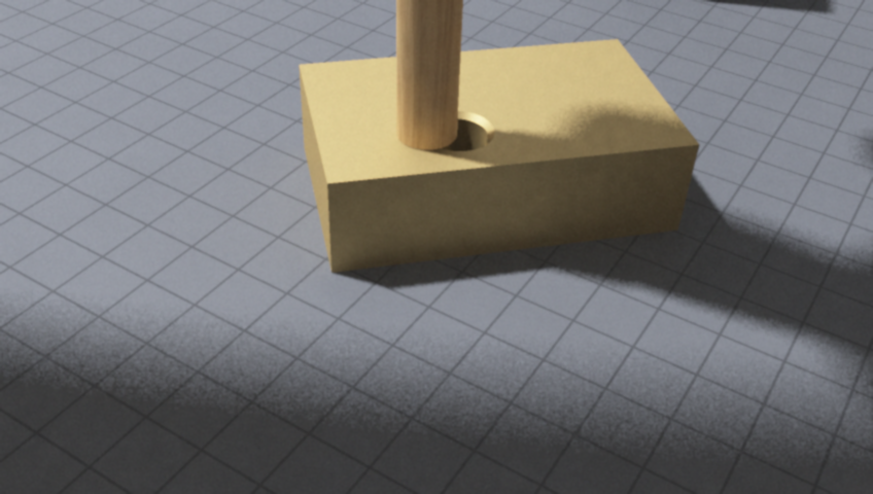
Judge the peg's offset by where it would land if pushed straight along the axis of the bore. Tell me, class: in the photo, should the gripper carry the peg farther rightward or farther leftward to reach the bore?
It should carry it farther rightward.
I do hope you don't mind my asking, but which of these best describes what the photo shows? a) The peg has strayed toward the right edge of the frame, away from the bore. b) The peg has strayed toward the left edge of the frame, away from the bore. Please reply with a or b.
b
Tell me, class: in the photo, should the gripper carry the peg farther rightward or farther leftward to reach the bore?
It should carry it farther rightward.
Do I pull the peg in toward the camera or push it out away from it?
Push it out away from the camera, 2.1 mm.
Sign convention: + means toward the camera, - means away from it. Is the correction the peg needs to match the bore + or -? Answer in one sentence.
The correction is -.
